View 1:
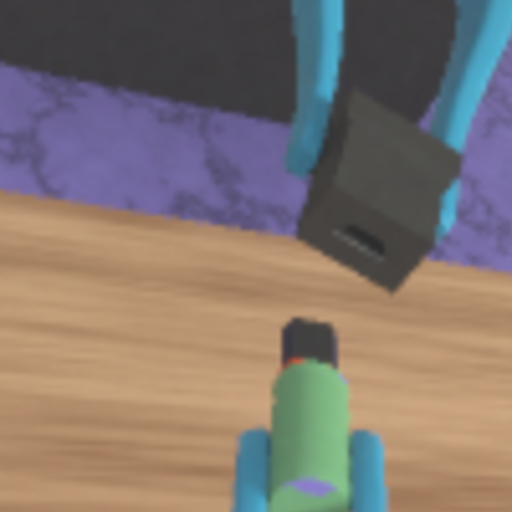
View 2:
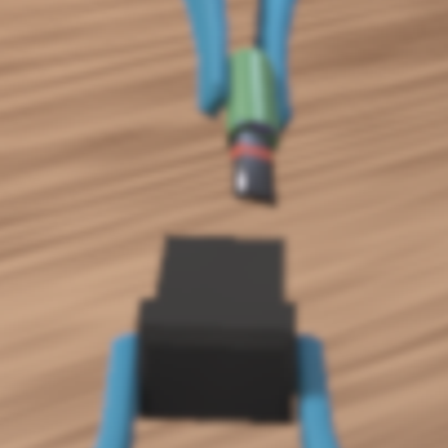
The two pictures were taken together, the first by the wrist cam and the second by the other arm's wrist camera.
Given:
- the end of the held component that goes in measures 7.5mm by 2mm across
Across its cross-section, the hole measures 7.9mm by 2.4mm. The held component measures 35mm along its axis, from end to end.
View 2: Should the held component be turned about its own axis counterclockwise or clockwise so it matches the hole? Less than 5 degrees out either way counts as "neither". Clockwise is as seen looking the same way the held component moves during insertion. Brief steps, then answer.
Across its leading end, its midline runs from (235, 194) to (278, 204)
Matched to the hole, that would run from (234, 199) to (279, 199)
So it's rolled about 18° counterclockwise
Answer: clockwise

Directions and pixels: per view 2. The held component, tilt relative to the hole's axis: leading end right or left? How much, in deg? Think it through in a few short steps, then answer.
Leading end at (257, 199)
30 mm back along its center line: (249, 82)
If it were straight, that would be at (261, 112)
The difference has a component of 13.8 px left
At about 5.51 px/mm, that's 13.8 / 5.51 = 2.5 mm
Its rear end leans asin(2.5 / 30) = 5° that way, so its leading end points right
Answer: right, 5 degrees

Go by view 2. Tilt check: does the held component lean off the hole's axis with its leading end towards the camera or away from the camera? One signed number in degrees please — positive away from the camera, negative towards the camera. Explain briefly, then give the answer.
Leading end at (257, 199)
30 mm back along its center line: (249, 82)
If it were straight, that would be at (261, 112)
The difference has a component of 30.8 px towards the camera
At about 4.96 px/mm, that's 30.8 / 4.96 = 6.2 mm
Its rear end leans asin(6.2 / 30) = 12° that way, so its leading end points away from the camera
Answer: 12

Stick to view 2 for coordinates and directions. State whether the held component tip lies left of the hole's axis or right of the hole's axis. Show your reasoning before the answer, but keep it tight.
Leading end at (257, 199), hole at (225, 271)
Gap along the axis ≈ 20.6 mm
Pushed straight in, it lands at (253, 275)
Its miss has a component of 28.6 px right
Scale that way ≈ 7.0 px/mm
Offset = 28.6 / 7.0 = 4.1 mm
Answer: right
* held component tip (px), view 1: (311, 326)
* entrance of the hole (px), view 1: (363, 240)
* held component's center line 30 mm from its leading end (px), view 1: (309, 480)
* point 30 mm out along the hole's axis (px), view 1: (328, 390)
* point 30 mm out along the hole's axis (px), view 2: (234, 165)
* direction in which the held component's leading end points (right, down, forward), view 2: [0.02, 0.51, -0.86]
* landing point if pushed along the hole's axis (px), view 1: (337, 229)
